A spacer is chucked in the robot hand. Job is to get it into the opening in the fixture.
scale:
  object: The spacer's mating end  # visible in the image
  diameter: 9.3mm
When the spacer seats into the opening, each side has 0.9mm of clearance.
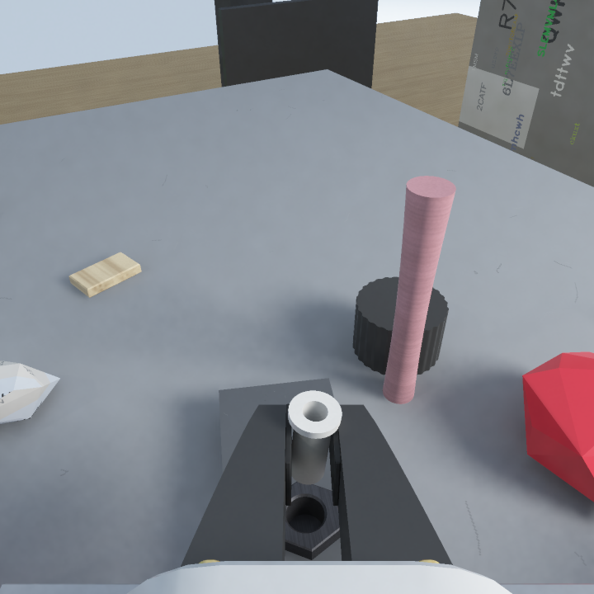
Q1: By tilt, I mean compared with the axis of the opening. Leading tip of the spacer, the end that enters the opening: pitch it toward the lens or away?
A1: Toward the lens
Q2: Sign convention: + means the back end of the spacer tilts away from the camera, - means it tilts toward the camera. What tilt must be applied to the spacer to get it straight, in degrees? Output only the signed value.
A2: +2
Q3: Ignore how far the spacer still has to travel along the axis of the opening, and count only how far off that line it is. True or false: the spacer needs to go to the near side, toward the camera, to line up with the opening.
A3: False
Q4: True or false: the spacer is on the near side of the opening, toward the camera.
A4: True
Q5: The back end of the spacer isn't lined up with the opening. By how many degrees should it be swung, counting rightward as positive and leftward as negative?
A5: -4°
